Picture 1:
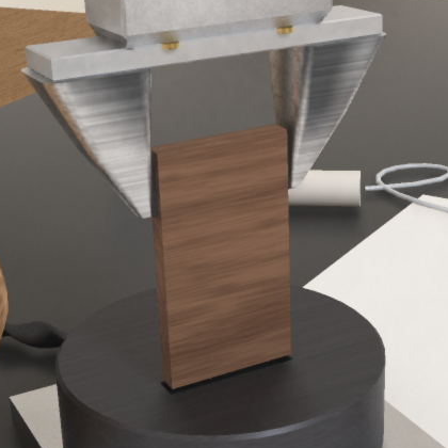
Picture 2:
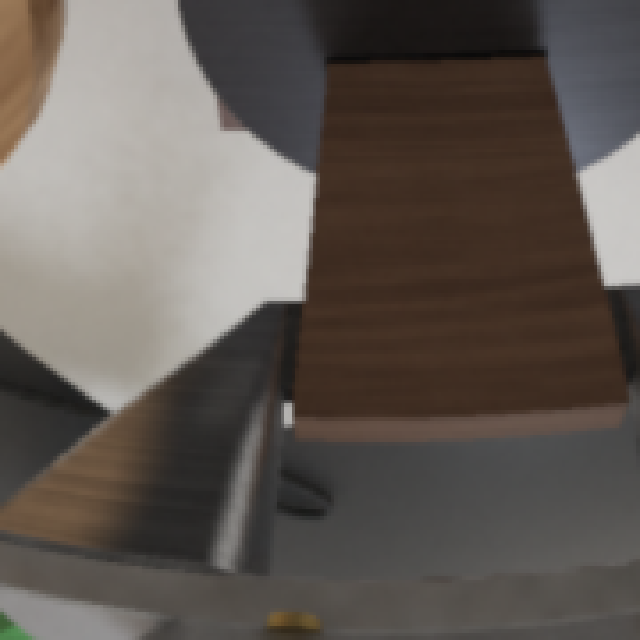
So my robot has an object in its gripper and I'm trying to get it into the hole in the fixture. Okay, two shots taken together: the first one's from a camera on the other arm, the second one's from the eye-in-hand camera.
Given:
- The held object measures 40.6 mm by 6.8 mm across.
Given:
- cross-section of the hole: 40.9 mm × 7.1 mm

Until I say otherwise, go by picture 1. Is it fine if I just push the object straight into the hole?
Yes. It's lined up and straight, so push it straight in.
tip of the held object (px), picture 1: [228, 366]
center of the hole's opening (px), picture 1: [227, 370]
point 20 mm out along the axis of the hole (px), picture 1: [225, 312]
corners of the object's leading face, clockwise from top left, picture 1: [162, 379], [280, 345], [291, 354], [172, 389]
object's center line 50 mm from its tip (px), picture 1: [221, 215]
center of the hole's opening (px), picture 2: [436, 70]
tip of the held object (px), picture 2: [437, 74]
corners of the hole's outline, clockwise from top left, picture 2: [326, 58], [544, 50], [541, 80], [328, 87]
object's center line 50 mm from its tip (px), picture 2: [453, 285]
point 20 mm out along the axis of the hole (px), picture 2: [443, 140]
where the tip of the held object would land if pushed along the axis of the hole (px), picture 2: [436, 70]
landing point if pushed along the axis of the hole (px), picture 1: [228, 370]
